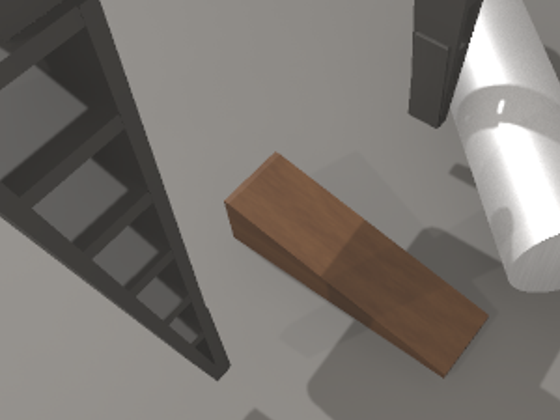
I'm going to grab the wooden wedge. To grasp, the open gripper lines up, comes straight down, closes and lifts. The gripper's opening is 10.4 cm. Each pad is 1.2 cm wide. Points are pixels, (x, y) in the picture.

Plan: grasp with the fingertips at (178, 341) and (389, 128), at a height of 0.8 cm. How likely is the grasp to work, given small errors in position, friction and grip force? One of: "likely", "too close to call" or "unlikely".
likely
